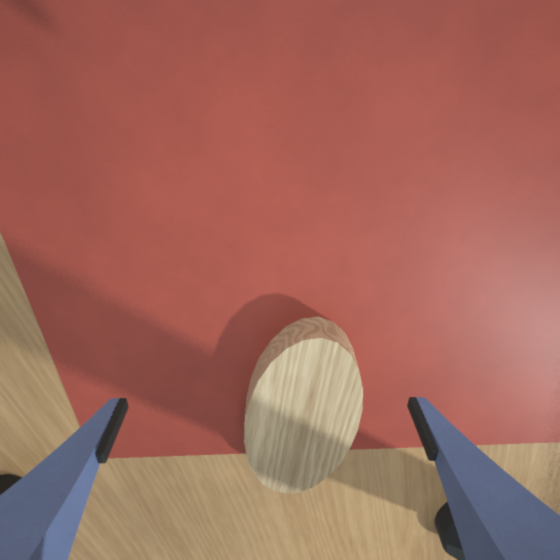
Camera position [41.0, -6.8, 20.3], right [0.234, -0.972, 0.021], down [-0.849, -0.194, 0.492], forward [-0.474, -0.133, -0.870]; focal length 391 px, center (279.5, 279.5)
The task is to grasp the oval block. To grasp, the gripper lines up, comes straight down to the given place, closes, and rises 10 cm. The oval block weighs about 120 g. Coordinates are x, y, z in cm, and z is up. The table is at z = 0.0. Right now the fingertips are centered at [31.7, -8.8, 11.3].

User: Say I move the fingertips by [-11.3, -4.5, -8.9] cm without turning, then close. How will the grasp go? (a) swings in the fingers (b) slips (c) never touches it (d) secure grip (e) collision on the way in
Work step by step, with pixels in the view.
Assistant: Open fingertips: [231, 428] and [364, 428]
Their height above the table: 2.4 cm
Way in: clear.
Between the pads: nothing. They close 0.2 cm short of it.
Answer: c

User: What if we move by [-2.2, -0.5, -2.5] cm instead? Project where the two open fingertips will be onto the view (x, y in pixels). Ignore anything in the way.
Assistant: [157, 393] and [378, 392]

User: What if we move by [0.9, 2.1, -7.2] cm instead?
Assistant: [131, 261] and [324, 262]

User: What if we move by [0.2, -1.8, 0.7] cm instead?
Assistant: [182, 425] and [472, 424]

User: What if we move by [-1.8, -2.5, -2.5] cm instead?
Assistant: [209, 395] and [428, 395]

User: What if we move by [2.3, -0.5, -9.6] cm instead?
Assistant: [200, 226] and [376, 227]

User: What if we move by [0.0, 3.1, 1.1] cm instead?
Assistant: [1, 414] and [317, 412]

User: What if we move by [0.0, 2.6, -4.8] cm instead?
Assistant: [101, 303] and [316, 304]
